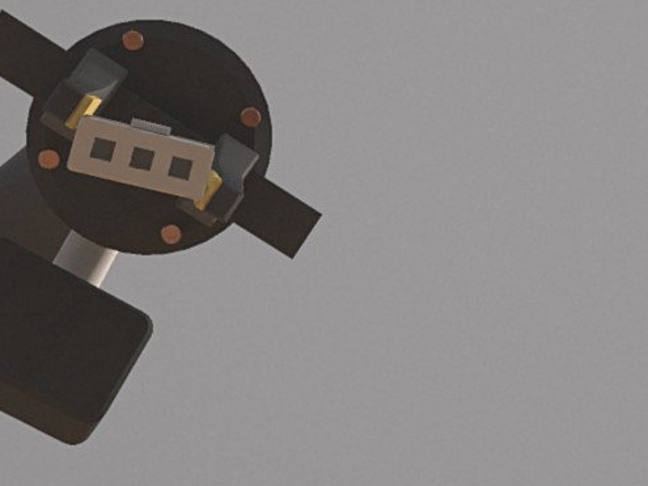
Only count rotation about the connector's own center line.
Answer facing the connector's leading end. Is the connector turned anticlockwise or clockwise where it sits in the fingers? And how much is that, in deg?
18.9 deg anticlockwise
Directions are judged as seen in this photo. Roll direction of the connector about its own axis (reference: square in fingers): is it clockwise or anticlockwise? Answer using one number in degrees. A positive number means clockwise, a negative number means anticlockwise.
-18.9
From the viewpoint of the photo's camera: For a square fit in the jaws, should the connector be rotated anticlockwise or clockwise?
Clockwise
